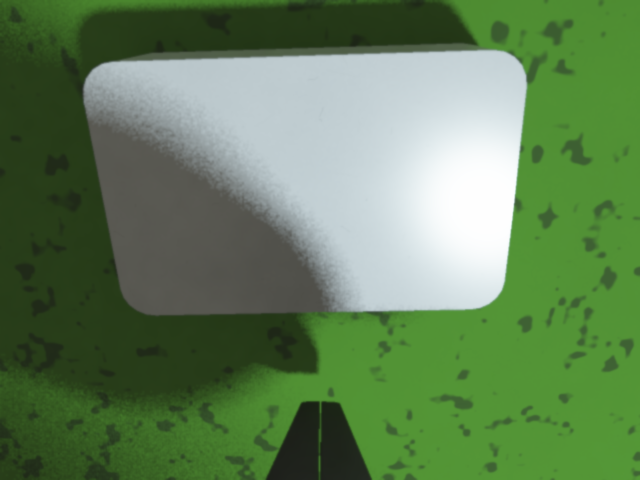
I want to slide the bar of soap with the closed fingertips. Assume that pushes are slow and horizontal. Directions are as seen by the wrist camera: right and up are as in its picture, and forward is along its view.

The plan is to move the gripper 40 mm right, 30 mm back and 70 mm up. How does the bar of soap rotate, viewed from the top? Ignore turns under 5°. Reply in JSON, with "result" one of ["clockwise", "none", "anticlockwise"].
{"result": "anticlockwise"}
